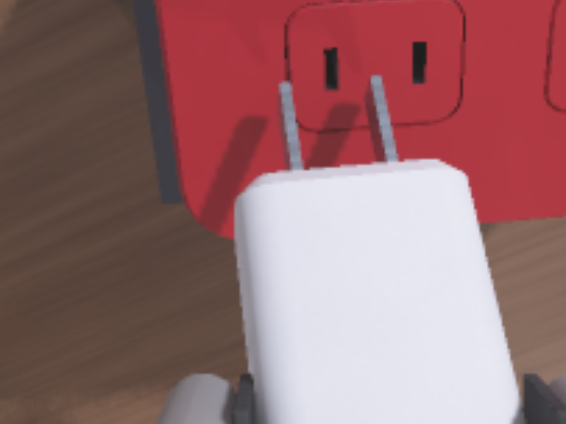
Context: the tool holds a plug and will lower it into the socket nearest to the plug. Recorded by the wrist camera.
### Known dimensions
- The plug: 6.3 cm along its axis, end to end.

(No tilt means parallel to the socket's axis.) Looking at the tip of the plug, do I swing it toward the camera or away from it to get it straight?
Away
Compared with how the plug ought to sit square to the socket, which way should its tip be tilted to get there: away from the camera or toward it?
Away from the camera
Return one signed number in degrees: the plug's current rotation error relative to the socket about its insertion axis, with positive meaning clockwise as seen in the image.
4
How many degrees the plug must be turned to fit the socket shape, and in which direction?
4° counterclockwise
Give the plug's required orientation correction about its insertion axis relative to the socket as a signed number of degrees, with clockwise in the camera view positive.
-4°
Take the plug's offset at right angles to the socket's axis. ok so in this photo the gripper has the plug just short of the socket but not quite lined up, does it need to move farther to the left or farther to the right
farther to the right
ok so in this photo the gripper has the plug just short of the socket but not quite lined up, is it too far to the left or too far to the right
too far to the left
